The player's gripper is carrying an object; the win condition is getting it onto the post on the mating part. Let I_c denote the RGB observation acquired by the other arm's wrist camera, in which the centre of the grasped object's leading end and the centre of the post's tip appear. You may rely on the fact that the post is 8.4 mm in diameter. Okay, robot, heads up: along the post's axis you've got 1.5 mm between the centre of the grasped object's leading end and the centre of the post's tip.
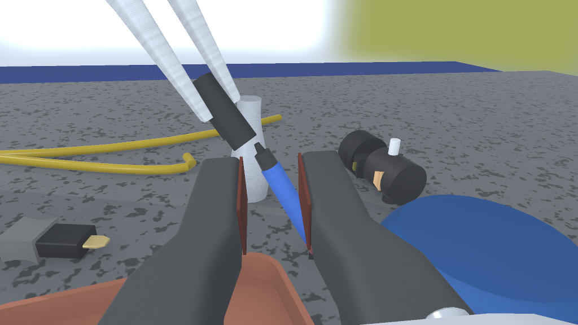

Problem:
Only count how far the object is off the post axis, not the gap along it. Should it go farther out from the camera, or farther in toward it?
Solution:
Farther in toward the camera, 6 mm.
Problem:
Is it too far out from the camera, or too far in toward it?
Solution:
Too far out from the camera, 6 mm.
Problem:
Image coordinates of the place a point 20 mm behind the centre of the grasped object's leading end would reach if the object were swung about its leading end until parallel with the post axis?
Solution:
(222, 104)
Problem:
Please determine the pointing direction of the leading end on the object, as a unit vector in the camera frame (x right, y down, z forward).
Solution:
[0.59, 0.80, 0.12]
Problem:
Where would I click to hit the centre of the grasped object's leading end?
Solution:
(245, 143)
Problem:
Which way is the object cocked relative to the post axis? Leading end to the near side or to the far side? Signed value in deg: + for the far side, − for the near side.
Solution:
-11
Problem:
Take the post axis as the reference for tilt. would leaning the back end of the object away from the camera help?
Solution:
no
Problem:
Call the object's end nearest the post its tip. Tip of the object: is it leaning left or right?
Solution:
Right.
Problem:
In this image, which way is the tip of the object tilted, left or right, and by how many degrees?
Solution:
Right, 6 degrees
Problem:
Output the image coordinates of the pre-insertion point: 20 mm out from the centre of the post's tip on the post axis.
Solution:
(232, 104)
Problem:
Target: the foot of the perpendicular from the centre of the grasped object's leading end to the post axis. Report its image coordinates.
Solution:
(254, 140)
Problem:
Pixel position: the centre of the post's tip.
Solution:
(256, 143)
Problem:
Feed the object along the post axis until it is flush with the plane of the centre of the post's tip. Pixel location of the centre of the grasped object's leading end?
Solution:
(247, 145)
